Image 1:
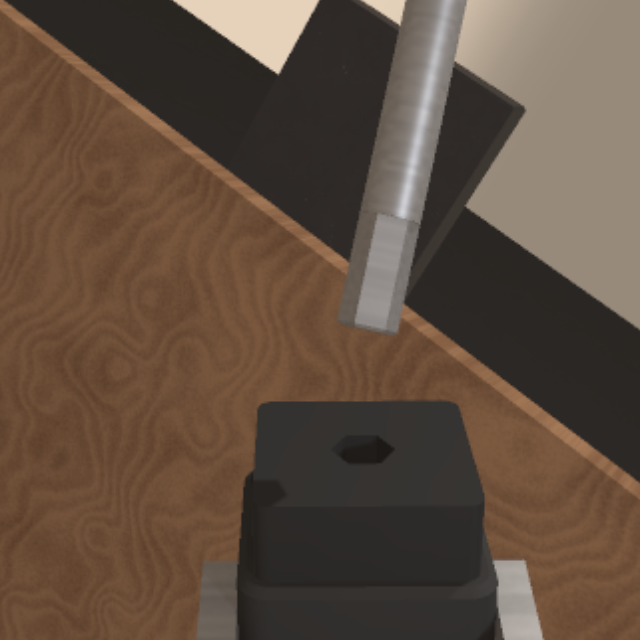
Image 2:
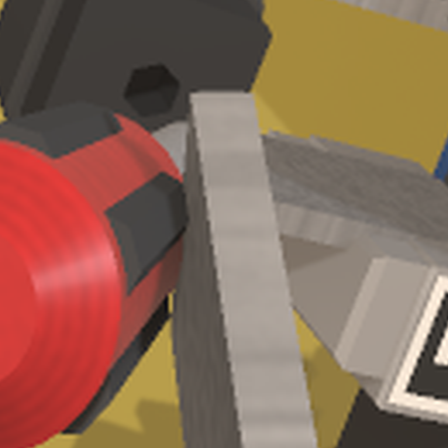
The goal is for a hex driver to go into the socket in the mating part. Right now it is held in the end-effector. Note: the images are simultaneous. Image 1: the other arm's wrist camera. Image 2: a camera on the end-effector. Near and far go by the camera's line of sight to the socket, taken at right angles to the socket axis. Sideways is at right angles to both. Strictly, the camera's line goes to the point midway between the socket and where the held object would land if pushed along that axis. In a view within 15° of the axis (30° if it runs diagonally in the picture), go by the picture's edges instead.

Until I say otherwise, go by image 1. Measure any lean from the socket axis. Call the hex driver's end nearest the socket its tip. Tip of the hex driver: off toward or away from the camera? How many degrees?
Toward, 25°

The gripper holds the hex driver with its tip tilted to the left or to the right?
The tip is tilted to the left.

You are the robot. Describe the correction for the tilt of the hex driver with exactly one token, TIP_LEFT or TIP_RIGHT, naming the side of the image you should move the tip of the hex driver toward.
TIP_RIGHT

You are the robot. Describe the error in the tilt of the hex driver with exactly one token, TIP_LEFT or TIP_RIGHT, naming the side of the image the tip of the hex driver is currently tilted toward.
TIP_LEFT

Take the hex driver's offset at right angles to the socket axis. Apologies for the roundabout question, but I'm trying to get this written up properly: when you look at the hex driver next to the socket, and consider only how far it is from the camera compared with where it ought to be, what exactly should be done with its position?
Move it farther from the camera

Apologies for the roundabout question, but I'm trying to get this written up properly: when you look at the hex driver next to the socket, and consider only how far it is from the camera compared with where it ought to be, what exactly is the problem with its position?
It's too close to the camera
